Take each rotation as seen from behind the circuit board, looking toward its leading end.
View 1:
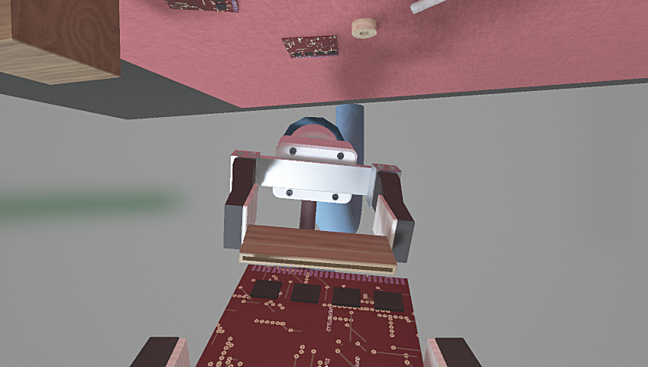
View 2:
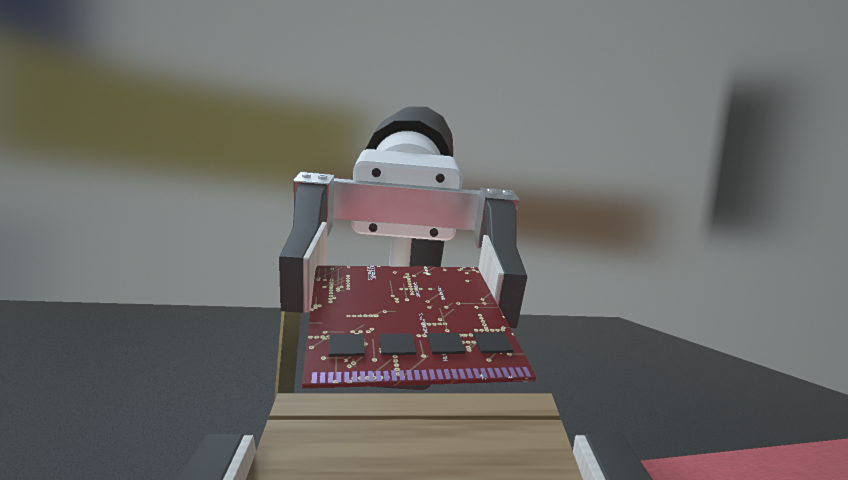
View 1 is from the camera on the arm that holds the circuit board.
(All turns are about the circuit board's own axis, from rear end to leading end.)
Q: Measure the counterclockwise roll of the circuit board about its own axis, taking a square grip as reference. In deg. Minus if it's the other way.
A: 0
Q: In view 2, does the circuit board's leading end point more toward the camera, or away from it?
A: toward
